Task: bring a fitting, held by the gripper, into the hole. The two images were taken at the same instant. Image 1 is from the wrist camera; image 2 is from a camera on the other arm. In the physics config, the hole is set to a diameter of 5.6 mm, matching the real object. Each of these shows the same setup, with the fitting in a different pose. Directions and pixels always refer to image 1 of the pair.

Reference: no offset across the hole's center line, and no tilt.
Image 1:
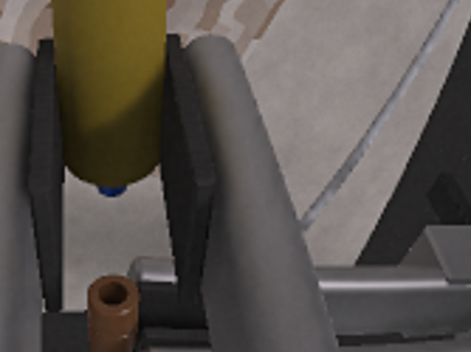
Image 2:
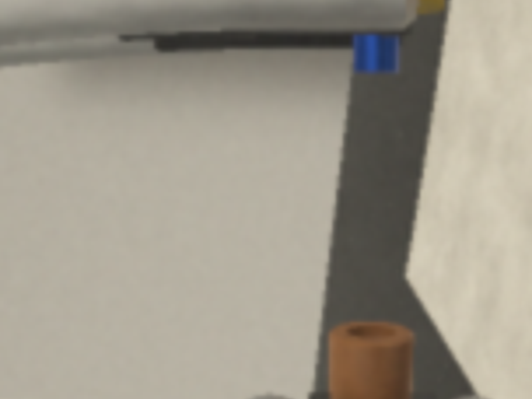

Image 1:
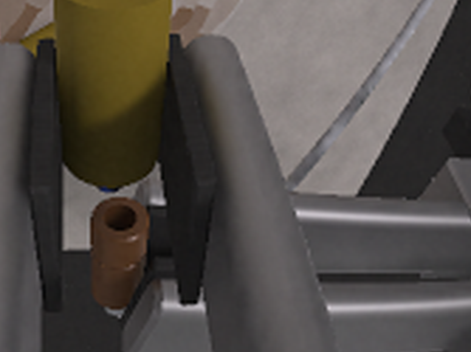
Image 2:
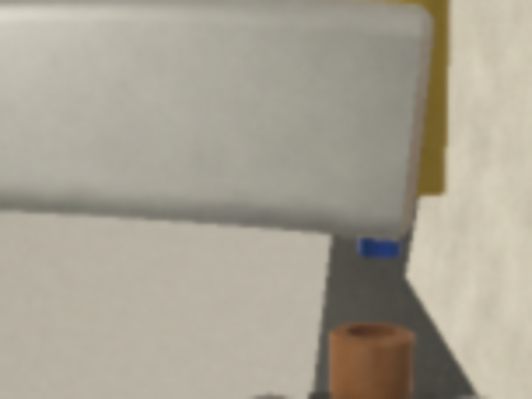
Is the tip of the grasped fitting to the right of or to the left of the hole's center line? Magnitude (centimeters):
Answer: Left, 0.2 cm
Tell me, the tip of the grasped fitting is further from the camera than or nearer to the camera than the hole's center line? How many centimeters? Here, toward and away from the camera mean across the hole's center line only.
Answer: Further, 0.1 cm
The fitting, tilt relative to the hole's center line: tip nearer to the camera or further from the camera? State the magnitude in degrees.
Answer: 0°
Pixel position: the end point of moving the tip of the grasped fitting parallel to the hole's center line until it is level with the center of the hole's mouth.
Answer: (108, 214)

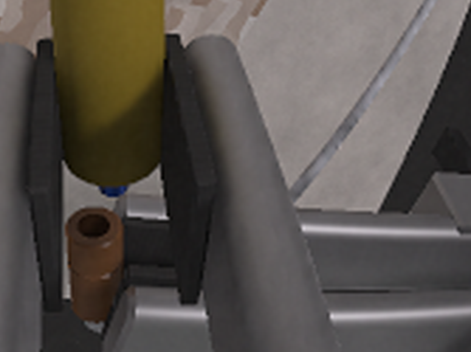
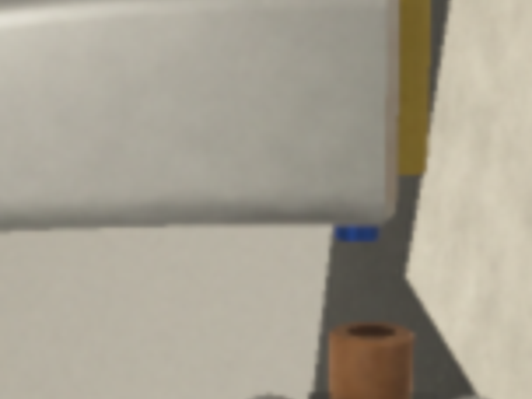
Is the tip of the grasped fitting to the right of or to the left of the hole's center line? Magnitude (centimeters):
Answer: Right, 0.3 cm
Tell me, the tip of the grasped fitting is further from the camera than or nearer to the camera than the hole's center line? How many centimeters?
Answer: Nearer, 0.2 cm
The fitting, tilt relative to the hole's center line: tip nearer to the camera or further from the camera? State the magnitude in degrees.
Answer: 0°
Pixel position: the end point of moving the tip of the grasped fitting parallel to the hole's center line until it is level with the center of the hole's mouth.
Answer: (113, 233)

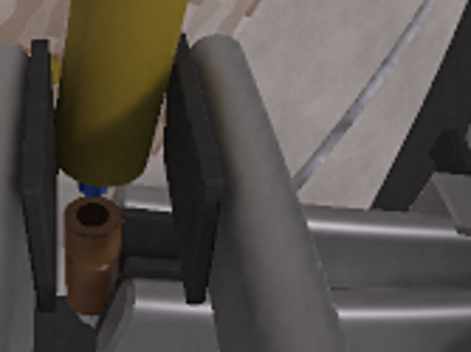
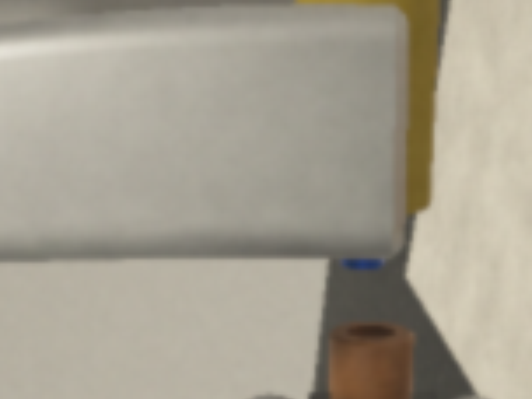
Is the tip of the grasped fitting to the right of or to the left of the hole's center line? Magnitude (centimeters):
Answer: 0.0 cm
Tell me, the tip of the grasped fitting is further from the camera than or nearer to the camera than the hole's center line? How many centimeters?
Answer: Nearer, 0.1 cm
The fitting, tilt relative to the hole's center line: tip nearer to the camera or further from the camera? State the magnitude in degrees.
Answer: Nearer, 1°
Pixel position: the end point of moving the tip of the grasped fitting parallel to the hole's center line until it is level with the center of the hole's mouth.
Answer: (92, 219)
